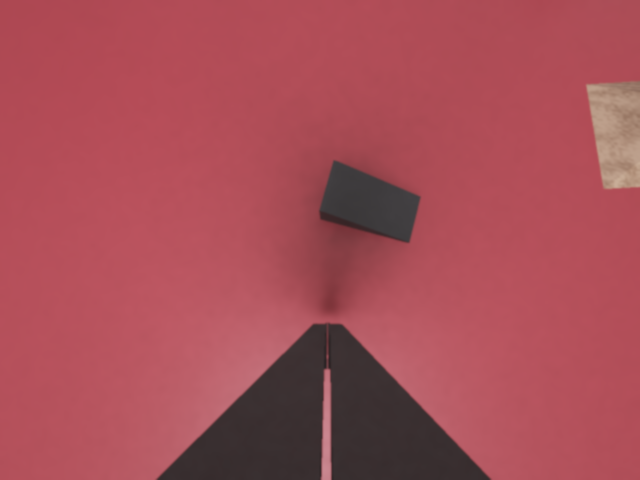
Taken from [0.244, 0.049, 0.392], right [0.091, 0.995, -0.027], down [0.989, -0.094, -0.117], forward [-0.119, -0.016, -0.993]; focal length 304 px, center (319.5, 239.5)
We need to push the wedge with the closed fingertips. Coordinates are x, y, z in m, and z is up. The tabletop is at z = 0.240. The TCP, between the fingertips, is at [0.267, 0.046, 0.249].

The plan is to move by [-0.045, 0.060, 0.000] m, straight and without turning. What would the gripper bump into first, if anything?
Nothing
